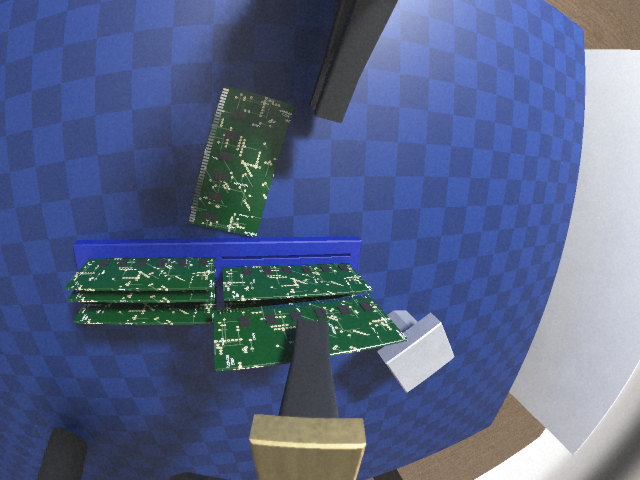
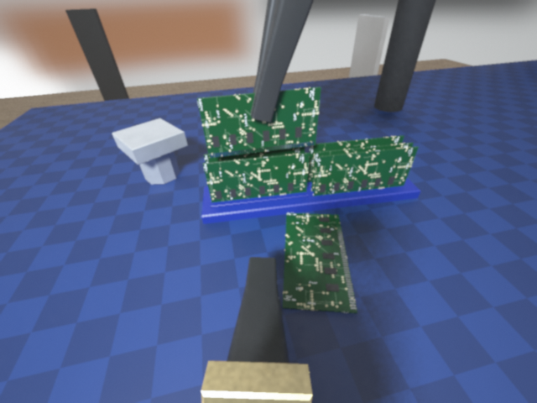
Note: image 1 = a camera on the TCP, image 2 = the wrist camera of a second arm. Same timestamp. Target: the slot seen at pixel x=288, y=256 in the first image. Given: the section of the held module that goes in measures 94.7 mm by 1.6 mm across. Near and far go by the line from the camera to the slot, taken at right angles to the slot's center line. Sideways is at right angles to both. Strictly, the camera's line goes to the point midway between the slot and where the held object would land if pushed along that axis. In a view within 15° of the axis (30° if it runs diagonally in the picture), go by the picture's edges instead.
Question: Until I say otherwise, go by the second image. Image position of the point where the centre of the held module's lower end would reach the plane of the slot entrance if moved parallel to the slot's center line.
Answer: [265, 194]

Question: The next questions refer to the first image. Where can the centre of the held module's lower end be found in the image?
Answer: [294, 304]

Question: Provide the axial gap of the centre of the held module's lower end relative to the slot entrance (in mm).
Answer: 49 mm

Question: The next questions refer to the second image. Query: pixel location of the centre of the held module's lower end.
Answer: [263, 151]

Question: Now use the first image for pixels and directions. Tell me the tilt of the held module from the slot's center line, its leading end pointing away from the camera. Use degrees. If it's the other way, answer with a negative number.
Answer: 0

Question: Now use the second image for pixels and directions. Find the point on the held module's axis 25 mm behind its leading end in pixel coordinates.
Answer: [262, 123]

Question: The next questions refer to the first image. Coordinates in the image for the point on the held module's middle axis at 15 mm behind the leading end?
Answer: [300, 317]

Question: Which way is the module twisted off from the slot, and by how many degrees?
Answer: Counterclockwise, 3°

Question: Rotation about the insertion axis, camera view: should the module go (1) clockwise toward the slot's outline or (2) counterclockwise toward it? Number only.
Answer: 1

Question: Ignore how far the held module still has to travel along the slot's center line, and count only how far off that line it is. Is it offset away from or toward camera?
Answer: Away

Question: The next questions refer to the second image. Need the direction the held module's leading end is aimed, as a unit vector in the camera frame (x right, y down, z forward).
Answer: [0.03, 0.77, 0.64]

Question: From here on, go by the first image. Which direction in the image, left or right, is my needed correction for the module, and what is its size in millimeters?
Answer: Right, 10 mm

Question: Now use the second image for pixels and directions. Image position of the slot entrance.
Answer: [260, 201]

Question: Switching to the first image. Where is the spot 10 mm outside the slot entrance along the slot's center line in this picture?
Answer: [291, 262]

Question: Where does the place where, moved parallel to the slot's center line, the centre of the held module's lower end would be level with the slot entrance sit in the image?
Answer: [279, 269]

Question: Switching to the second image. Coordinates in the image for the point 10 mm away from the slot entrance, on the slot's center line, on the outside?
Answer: [260, 193]

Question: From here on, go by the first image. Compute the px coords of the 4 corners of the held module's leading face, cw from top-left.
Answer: [217, 310], [364, 294], [364, 296], [218, 312]

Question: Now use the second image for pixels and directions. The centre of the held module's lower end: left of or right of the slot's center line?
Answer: right

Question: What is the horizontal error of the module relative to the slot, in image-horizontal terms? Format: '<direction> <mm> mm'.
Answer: right 5 mm
